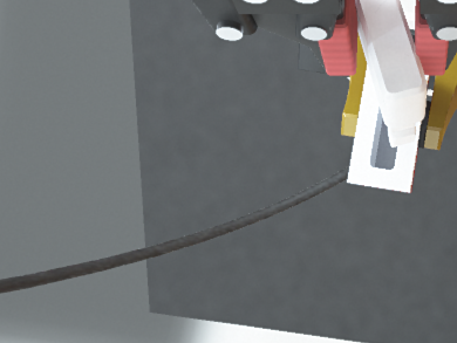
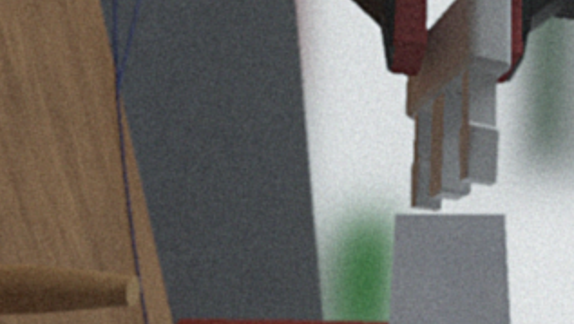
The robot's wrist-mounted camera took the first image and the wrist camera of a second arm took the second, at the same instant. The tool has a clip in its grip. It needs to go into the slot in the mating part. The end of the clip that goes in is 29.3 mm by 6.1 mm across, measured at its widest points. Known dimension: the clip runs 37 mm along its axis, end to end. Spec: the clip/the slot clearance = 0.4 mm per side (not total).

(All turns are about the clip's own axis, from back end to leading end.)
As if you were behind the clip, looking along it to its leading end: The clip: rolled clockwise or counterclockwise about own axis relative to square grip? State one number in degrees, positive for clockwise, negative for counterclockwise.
-15.8
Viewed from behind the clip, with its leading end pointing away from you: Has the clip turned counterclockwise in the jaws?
Yes
